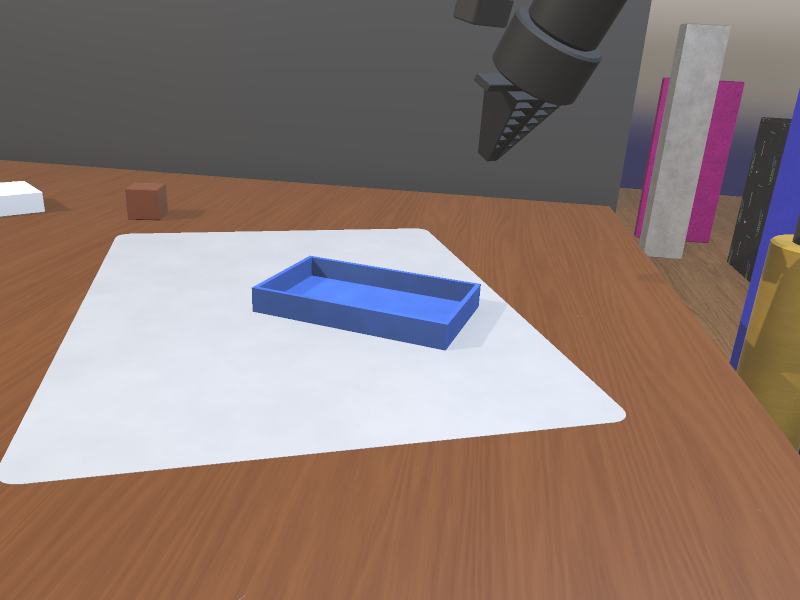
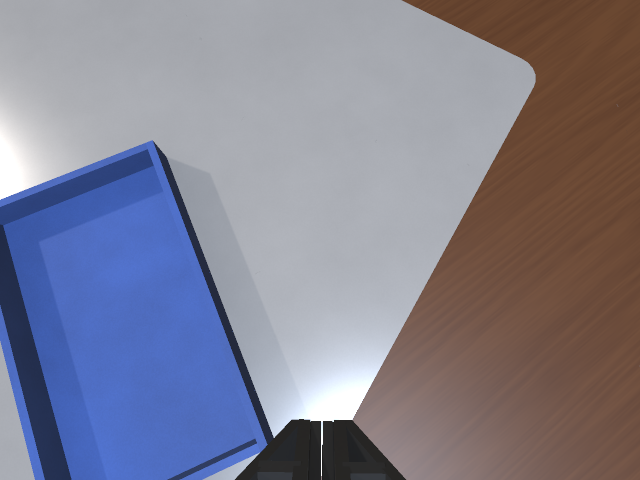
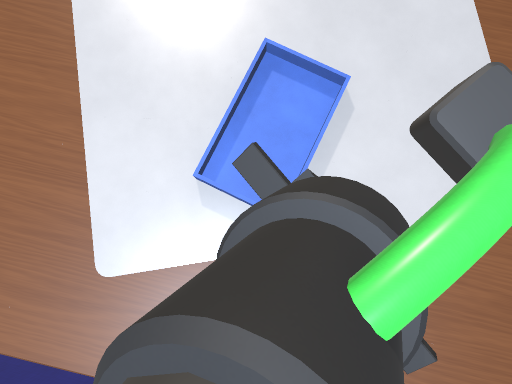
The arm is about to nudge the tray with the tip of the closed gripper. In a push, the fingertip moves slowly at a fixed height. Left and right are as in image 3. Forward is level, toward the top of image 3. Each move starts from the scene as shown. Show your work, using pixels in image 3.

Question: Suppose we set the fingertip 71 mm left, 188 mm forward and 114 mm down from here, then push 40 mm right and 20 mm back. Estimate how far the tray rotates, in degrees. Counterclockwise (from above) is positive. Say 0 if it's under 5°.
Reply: Center of mass: (272, 129)
Path: (245, 48) to (282, 65)
Looking along the push, its line passes 68 mm left of the center of mass.
Pushing on the left turns it clockwise.
Answer: -17

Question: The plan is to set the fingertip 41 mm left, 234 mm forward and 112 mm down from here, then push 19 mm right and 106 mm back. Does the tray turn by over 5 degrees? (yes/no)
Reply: Center of mass: (272, 129)
Path: (273, 8) to (292, 100)
Looking along the push, its line passes 25 mm left of the center of mass.
Pushing on the left turns it clockwise.
Answer: yes

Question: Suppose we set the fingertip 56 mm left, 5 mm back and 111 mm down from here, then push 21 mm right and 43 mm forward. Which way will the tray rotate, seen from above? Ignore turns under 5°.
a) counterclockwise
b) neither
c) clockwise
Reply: Center of mass: (272, 129)
Path: (259, 227) to (280, 184)
Looking along the push, its line passes 33 mm right of the center of mass.
Pushing on the right turns it counterclockwise.
Answer: a
